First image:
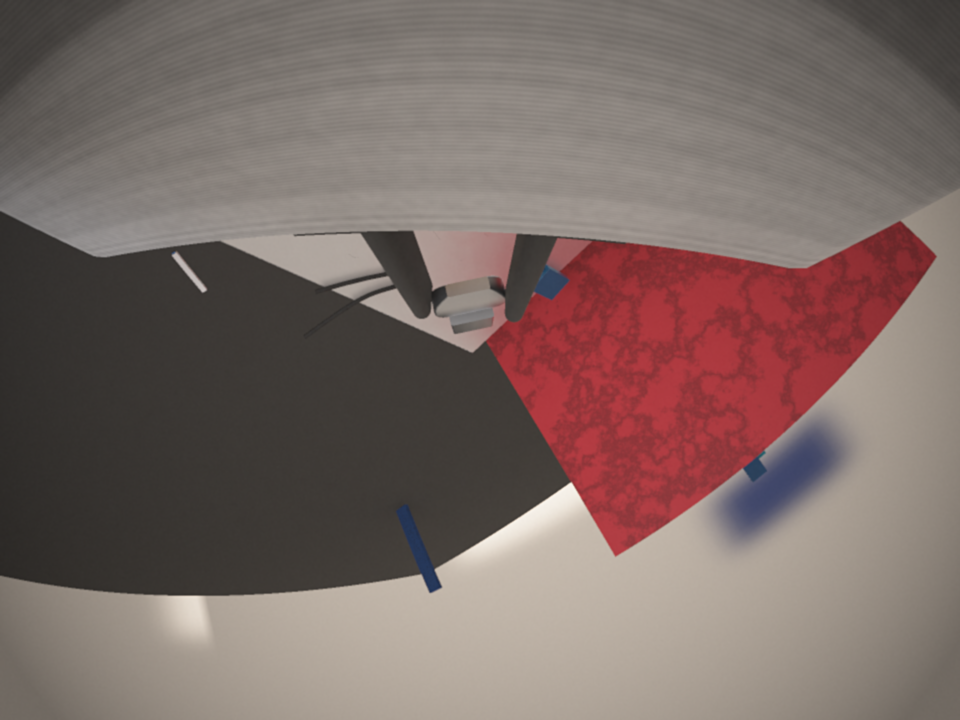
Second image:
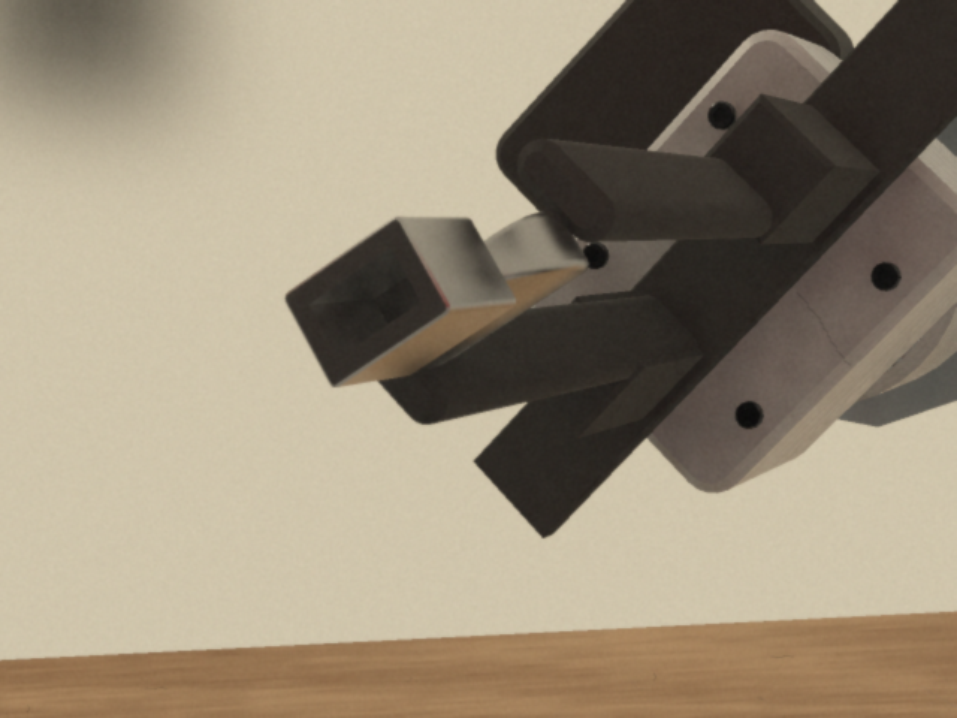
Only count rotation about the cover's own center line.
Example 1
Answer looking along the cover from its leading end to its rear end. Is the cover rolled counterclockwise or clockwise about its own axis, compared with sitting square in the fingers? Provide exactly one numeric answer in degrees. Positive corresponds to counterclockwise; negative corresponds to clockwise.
-14.4
